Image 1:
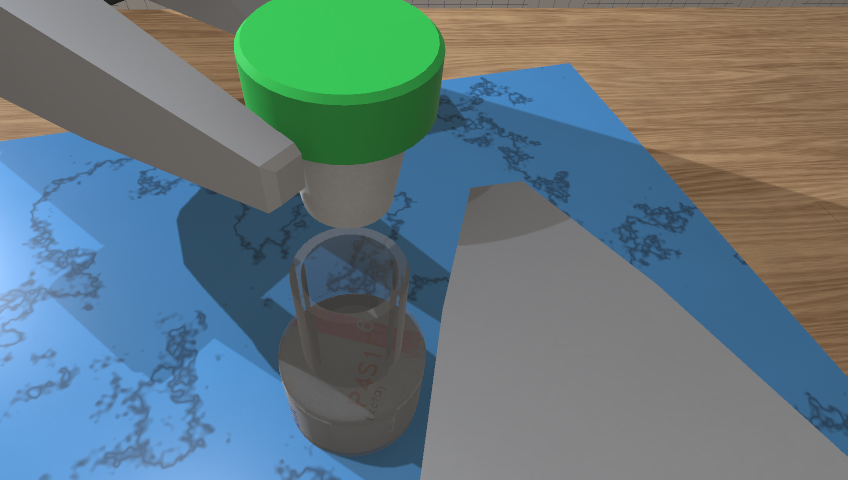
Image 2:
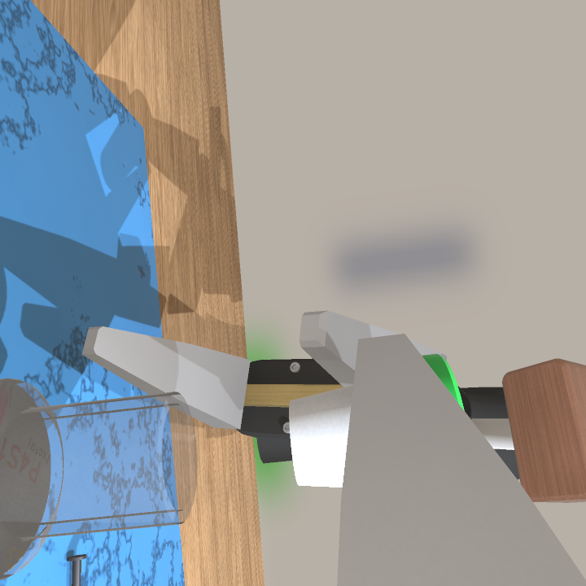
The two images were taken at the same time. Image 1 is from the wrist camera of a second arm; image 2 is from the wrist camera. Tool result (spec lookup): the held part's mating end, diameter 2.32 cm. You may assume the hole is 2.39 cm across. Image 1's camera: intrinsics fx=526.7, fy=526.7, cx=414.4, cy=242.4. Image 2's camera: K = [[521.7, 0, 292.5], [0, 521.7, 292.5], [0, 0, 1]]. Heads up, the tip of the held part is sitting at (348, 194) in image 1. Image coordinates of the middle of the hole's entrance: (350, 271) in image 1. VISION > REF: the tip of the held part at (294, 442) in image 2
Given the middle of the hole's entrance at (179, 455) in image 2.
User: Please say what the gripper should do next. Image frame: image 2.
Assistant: It's lined up and straight, so slide it straight in.
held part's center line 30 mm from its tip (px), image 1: (342, 65)
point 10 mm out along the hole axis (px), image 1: (349, 246)
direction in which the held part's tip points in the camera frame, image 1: [-0.07, 0.62, 0.78]
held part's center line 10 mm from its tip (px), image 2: (338, 437)
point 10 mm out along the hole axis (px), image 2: (222, 451)
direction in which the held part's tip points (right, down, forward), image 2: [-0.99, 0.12, 0.07]
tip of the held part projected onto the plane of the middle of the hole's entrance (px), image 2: (179, 454)
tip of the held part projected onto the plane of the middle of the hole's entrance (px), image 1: (351, 270)

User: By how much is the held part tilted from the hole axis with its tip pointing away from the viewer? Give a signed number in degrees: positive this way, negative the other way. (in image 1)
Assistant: 0

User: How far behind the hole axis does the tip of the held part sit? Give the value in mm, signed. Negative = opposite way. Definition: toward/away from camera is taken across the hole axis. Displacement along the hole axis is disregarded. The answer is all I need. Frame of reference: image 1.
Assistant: 0

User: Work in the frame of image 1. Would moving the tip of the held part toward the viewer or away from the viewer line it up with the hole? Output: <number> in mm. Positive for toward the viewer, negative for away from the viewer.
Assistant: 0
